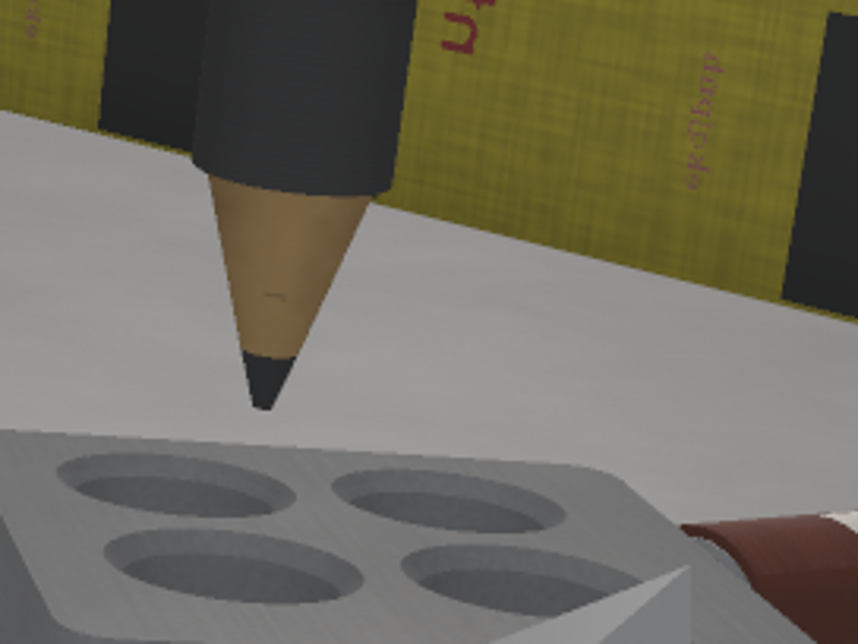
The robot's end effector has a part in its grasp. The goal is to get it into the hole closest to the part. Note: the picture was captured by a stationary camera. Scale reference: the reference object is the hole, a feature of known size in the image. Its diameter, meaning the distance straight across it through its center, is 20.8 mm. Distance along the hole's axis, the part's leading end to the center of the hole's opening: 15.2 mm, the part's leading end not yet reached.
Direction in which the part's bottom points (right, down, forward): [-0.12, 0.92, 0.36]
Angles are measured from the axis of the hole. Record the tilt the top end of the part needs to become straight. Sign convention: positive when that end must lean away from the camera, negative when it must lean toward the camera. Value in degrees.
3°
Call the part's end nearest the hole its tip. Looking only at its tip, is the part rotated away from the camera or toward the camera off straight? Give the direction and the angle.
Away from the camera, 3°
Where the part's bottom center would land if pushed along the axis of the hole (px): (243, 565)
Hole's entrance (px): (233, 564)
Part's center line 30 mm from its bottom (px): (303, 83)
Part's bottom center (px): (262, 407)
